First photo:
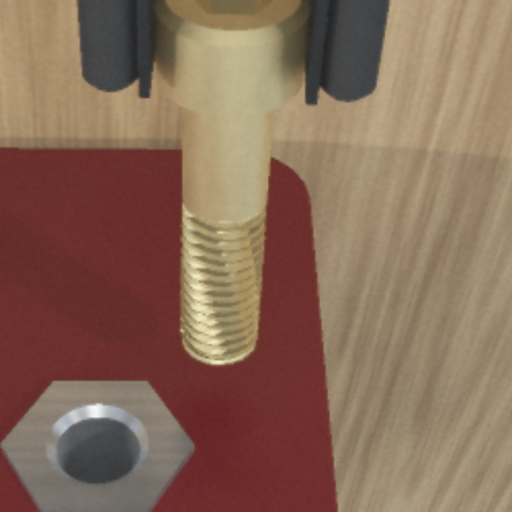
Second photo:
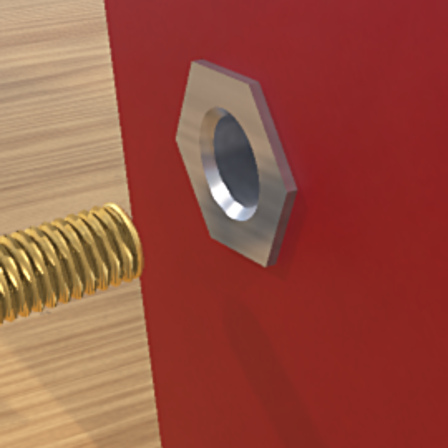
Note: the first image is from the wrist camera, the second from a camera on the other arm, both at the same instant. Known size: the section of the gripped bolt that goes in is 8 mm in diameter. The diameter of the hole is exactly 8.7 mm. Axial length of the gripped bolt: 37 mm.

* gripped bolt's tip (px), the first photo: (218, 340)
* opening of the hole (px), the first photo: (97, 444)
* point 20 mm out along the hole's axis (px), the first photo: (85, 302)
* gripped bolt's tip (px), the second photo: (125, 240)
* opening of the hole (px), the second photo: (228, 164)
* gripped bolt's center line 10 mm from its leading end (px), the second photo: (24, 272)
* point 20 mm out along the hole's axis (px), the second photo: (11, 216)
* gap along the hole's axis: 5.1 mm
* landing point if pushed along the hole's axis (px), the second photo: (173, 227)
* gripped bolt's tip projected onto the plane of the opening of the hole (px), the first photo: (217, 373)
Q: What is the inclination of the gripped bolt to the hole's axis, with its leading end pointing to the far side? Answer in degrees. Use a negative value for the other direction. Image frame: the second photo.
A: -1
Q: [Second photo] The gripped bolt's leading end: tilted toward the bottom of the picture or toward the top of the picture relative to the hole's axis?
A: up
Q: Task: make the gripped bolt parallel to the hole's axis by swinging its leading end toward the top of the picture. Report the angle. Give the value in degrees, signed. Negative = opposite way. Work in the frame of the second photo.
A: -3
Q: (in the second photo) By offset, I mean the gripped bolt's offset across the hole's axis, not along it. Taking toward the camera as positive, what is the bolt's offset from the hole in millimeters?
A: -15.1 mm
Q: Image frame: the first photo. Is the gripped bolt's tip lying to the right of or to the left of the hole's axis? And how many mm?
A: right, 12.6 mm
